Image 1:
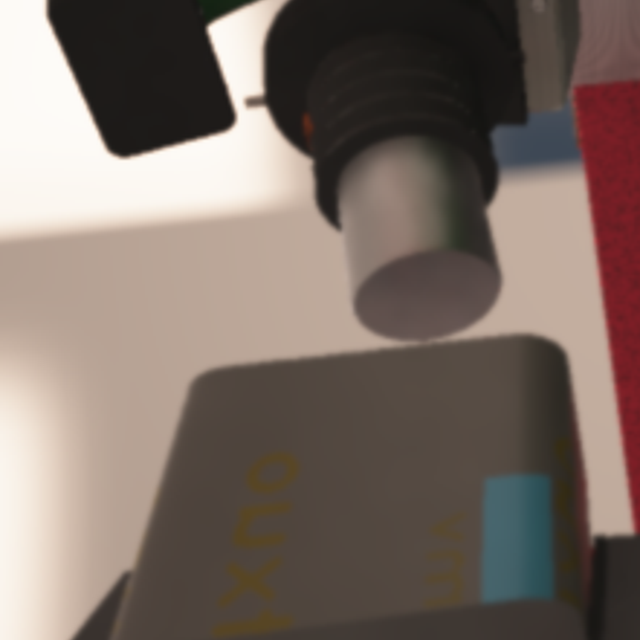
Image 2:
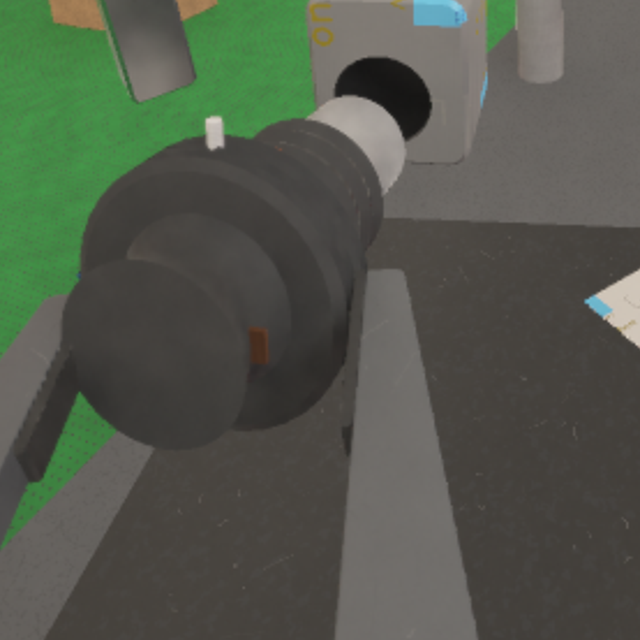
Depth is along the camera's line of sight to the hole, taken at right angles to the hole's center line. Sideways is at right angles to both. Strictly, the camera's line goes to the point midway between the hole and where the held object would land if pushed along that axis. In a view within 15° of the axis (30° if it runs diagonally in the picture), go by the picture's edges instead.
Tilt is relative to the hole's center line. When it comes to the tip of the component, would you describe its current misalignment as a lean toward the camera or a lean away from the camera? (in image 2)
Away
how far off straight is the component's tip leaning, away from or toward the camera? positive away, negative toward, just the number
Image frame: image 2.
+6°
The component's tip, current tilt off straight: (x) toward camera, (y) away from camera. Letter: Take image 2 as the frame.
y
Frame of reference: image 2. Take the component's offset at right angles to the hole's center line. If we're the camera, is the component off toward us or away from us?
toward us
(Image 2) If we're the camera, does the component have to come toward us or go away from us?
away from us
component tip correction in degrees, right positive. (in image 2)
-10
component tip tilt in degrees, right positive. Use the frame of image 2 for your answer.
10
